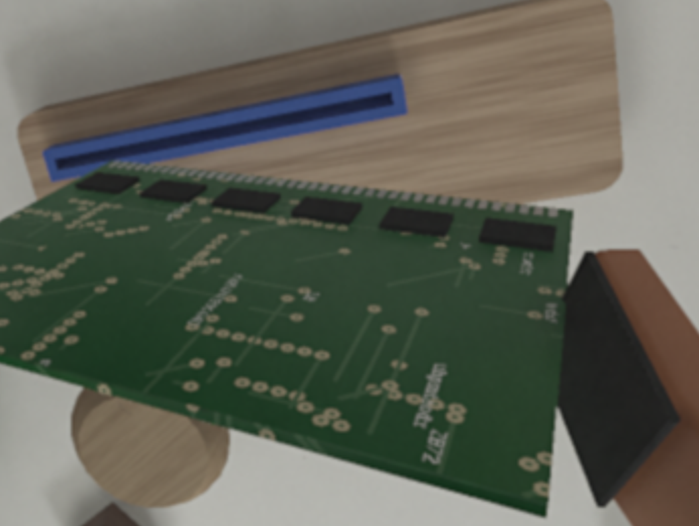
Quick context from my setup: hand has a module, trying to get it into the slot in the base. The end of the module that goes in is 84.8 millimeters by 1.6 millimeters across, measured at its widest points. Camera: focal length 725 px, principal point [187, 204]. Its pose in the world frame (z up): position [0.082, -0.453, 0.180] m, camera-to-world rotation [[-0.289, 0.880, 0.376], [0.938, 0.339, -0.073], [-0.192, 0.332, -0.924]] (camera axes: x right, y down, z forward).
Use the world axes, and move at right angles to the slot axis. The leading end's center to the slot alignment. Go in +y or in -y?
-y

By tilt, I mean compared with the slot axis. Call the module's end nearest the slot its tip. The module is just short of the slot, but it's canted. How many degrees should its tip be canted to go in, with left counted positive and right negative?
+16.6°

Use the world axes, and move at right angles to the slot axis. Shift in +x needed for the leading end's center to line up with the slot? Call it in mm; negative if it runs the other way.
10

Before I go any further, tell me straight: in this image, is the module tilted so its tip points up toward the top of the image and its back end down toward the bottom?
Yes

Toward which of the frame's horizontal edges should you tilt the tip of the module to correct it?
Toward the bottom edge

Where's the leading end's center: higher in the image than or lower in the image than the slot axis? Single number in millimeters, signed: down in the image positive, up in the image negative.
-3

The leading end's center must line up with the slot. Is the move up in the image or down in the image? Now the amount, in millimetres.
Down, 3 mm

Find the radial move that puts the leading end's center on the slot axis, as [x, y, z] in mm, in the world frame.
[10.4, -22.8, 0.0]

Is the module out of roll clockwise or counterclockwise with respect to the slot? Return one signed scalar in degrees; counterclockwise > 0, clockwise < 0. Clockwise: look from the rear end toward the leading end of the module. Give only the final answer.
-11.1

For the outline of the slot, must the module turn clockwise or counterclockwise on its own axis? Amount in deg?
Counterclockwise, 11.1°

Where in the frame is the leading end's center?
[309, 185]

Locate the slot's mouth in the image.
[214, 133]

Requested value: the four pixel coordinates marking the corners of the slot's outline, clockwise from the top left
[56, 158], [389, 92], [391, 105], [59, 170]

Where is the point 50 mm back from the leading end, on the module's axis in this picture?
[177, 315]

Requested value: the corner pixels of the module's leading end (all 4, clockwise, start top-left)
[120, 160], [559, 207], [558, 217], [121, 168]

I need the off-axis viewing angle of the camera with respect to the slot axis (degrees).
16.7°

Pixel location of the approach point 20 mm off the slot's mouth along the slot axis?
[199, 155]

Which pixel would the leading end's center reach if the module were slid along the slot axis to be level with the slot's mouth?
[316, 125]

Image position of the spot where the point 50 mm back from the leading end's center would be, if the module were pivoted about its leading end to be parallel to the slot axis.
[293, 316]

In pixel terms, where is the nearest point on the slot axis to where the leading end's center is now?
[174, 193]
